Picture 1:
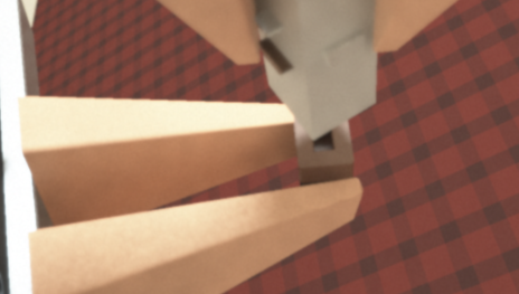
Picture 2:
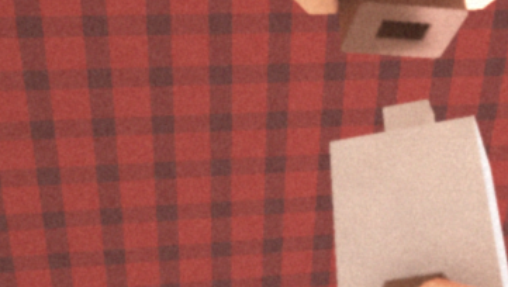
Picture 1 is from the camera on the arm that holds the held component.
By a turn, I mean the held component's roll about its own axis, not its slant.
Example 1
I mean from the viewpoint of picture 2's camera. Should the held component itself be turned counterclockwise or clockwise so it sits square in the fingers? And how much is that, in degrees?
28 deg clockwise
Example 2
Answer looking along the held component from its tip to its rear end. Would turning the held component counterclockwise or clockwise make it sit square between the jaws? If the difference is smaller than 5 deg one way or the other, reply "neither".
counterclockwise
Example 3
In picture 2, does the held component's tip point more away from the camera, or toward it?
away
